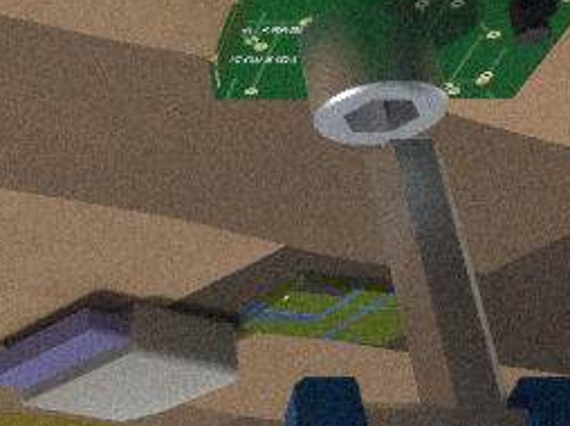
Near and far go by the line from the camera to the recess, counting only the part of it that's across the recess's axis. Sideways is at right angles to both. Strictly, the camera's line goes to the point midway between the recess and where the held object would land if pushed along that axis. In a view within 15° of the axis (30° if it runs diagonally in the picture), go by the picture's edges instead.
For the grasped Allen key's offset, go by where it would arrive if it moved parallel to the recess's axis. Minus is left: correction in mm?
-1.2 mm
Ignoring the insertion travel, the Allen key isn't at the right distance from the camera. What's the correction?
Move it farther from the camera.
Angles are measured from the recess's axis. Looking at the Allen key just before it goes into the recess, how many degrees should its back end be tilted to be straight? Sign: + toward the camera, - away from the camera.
-6°
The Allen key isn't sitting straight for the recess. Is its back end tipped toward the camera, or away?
Toward
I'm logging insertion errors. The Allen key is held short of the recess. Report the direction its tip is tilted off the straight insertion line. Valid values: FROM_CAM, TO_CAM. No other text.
FROM_CAM
